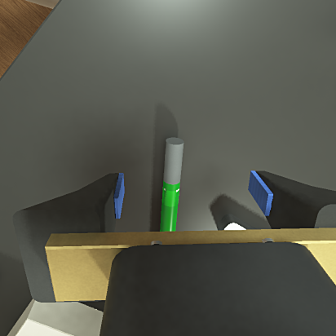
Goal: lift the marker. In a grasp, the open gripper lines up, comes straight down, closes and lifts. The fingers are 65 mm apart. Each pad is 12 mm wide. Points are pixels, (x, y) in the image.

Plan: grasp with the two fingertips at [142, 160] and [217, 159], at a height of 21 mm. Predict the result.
The fingers miss it, and close on air.
